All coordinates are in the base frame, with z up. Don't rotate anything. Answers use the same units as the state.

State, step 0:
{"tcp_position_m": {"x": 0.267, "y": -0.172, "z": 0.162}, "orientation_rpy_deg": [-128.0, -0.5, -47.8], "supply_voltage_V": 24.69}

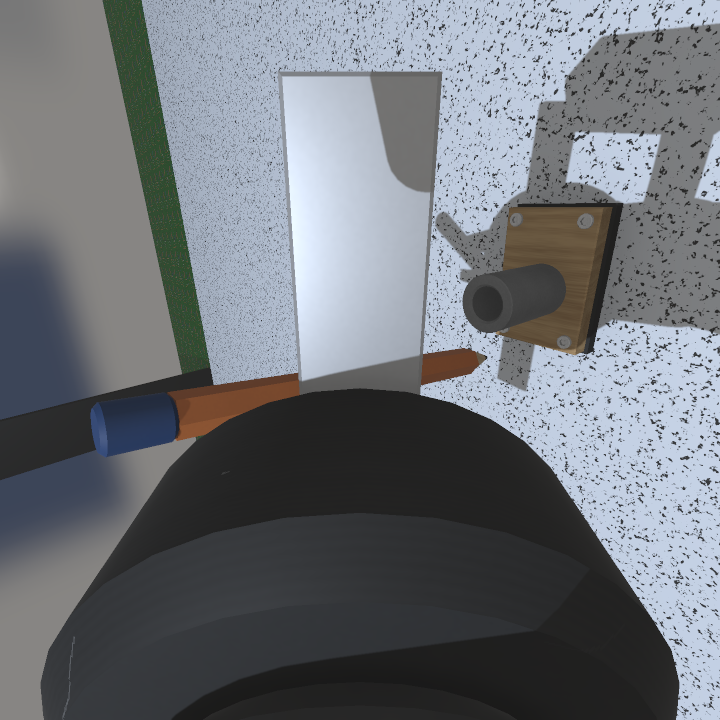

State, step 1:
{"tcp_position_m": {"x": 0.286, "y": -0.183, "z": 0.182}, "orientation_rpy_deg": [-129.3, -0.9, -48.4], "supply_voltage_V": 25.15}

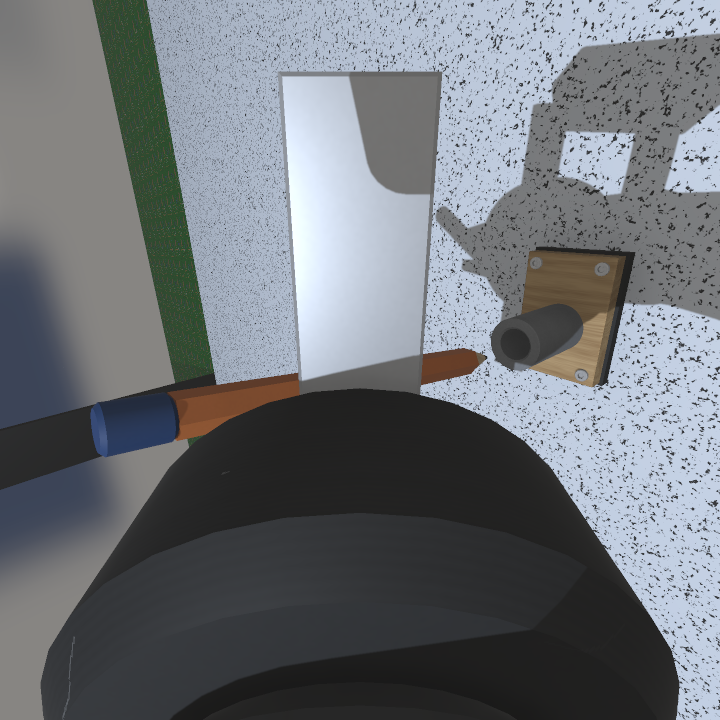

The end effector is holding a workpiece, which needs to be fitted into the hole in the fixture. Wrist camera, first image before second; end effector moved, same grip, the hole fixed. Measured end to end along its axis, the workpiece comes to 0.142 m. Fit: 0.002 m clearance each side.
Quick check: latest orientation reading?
[-129.3, -0.9, -48.4]
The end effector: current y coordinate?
-0.183
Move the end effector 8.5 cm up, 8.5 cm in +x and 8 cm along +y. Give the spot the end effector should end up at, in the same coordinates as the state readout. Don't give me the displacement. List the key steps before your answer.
Now at {"x": 0.286, "y": -0.183, "z": 0.182}
Move by {"x": 0.085, "y": 0.080, "z": 0.085}
x: 0.286 + 0.085 = 0.371
y: -0.183 + 0.080 = -0.103
z: 0.182 + 0.085 = 0.267
Final answer: {"x": 0.371, "y": -0.103, "z": 0.267}
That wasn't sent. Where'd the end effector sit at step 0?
{"x": 0.267, "y": -0.172, "z": 0.162}
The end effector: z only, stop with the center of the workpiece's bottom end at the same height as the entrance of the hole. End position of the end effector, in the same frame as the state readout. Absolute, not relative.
{"x": 0.286, "y": -0.183, "z": 0.159}
